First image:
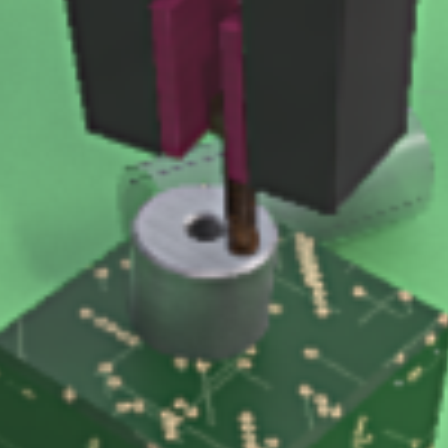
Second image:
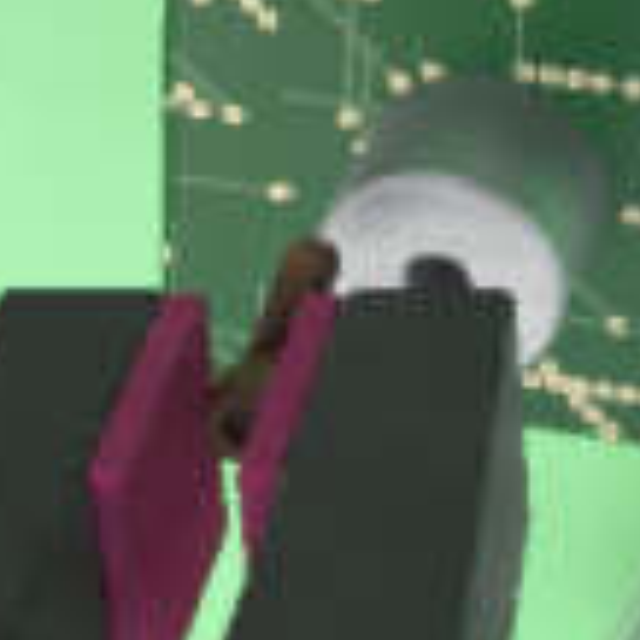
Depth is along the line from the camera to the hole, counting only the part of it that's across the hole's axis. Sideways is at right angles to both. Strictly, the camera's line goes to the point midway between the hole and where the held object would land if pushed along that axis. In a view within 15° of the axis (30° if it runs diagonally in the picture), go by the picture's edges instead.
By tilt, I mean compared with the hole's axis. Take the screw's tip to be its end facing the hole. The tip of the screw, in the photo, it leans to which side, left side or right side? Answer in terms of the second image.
left

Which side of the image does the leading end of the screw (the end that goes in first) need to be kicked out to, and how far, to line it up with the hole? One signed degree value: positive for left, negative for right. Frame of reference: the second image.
-3.0°

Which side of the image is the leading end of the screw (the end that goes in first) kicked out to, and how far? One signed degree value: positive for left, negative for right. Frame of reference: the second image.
3.0°

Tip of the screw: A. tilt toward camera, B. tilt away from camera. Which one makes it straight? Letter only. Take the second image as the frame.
A

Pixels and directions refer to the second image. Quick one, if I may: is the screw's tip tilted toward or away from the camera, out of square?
Away

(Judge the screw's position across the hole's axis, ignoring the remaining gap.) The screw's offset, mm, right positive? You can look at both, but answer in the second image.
-6.3 mm

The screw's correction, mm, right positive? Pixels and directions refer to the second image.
6.3 mm

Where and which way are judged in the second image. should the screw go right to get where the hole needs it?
yes
